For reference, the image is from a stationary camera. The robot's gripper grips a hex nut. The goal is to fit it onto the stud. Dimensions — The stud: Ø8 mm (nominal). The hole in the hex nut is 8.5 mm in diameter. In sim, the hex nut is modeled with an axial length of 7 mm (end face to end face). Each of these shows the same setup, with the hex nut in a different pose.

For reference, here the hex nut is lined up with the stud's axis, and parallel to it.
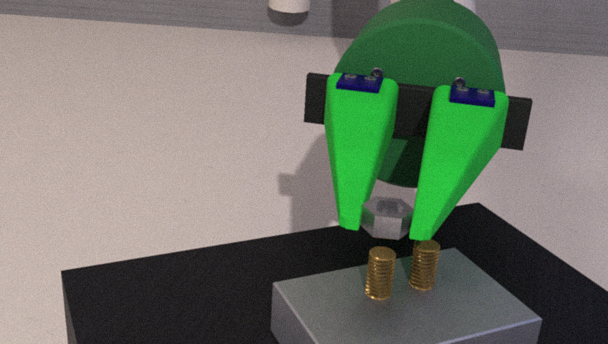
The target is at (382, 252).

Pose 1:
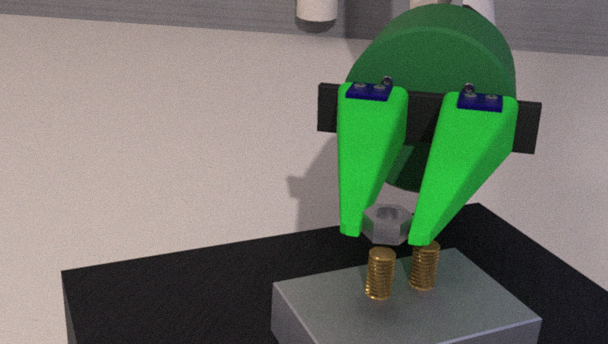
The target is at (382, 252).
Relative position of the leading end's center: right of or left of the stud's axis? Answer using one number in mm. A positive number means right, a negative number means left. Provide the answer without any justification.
0
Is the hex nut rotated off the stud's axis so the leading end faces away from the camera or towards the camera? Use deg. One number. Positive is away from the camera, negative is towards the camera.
0
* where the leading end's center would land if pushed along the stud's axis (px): (384, 246)

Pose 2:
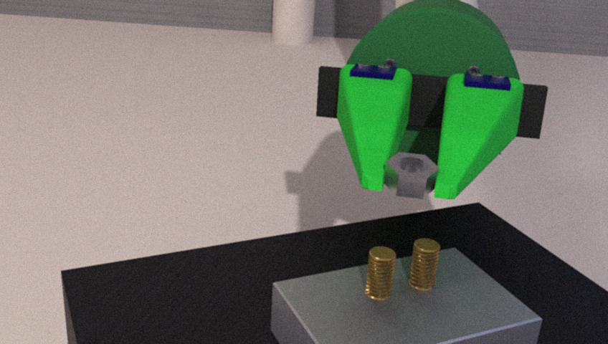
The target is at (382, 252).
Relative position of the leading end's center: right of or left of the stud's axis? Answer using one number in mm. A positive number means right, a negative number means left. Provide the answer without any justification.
5
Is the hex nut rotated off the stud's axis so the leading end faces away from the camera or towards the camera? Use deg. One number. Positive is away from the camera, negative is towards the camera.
7
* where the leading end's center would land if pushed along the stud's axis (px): (399, 254)

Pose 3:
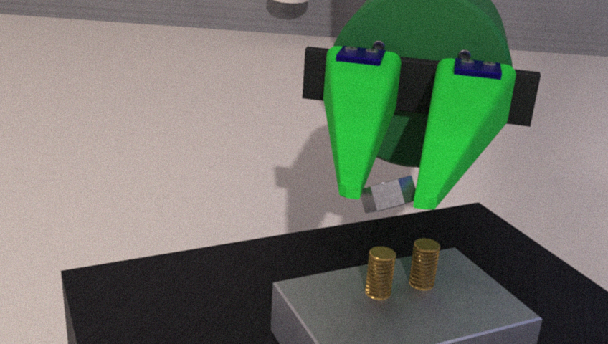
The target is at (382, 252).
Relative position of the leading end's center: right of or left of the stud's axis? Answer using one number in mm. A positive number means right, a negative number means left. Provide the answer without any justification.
1
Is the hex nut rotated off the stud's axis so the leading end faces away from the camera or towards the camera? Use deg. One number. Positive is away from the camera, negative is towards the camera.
-23
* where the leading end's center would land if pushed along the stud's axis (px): (384, 267)

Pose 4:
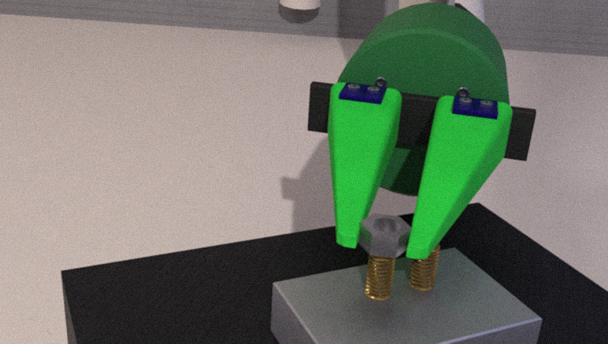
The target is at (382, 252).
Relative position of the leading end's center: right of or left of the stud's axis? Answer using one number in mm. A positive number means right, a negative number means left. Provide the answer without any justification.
0
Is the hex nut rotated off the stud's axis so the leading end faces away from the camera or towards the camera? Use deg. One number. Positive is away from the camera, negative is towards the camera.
0
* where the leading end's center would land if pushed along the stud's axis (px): (382, 254)

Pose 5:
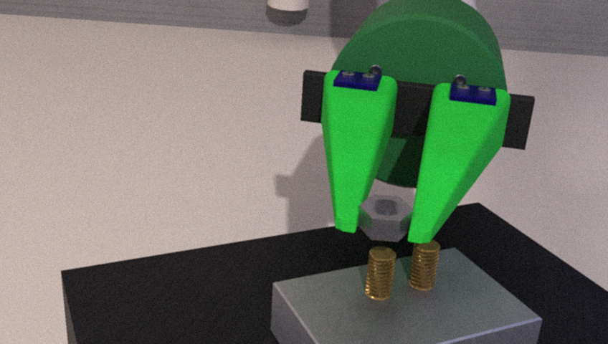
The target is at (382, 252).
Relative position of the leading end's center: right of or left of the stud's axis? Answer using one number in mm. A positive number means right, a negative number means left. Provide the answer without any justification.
0
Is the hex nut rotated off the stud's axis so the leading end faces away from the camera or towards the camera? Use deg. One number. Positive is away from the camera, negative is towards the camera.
5
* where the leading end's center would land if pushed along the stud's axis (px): (380, 263)

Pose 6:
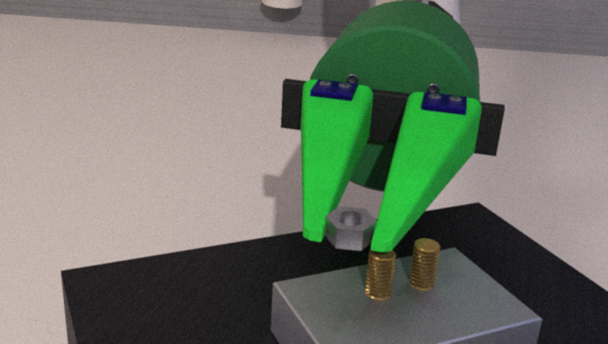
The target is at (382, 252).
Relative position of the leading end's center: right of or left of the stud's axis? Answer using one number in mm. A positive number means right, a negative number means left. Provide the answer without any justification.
-10
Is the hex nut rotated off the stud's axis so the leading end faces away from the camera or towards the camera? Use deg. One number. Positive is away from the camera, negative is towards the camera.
3
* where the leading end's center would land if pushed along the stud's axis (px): (348, 247)

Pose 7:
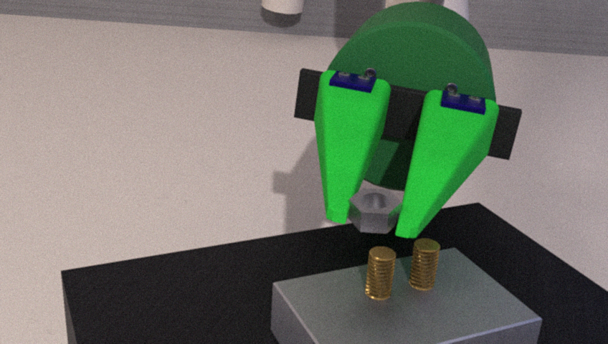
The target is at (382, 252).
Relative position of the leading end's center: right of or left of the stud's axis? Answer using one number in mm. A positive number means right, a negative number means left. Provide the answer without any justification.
-4
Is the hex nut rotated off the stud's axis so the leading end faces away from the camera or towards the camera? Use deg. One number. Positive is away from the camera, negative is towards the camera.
7
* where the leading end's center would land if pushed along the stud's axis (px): (370, 250)
